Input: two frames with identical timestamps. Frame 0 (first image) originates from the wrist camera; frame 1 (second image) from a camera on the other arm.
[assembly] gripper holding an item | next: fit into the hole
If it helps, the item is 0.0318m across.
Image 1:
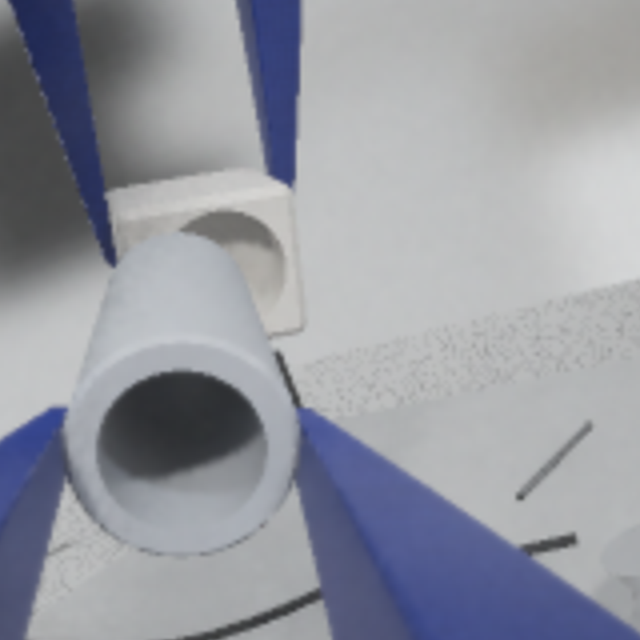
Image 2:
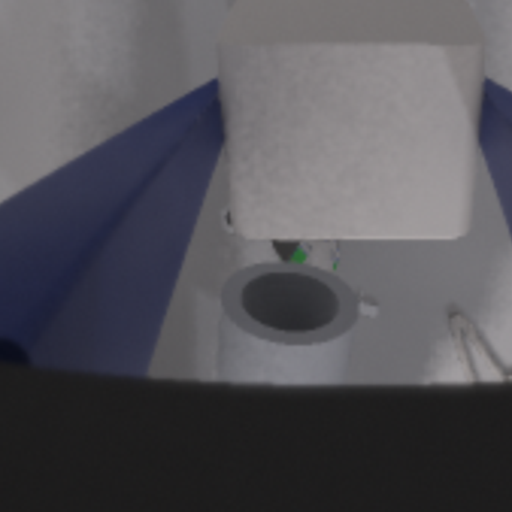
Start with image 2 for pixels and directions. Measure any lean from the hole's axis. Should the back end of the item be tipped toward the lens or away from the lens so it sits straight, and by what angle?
Away from the lens, 3.0°

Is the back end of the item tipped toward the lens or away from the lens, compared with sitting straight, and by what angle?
Toward the lens, 3.0°

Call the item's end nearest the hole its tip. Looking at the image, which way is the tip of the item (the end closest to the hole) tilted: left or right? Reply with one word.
right

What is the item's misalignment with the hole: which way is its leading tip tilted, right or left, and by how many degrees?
Right, 8.0 degrees

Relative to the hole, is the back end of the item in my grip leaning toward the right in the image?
No

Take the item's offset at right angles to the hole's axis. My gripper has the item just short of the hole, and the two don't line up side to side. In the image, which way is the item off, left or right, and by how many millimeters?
Left, 16.1 mm
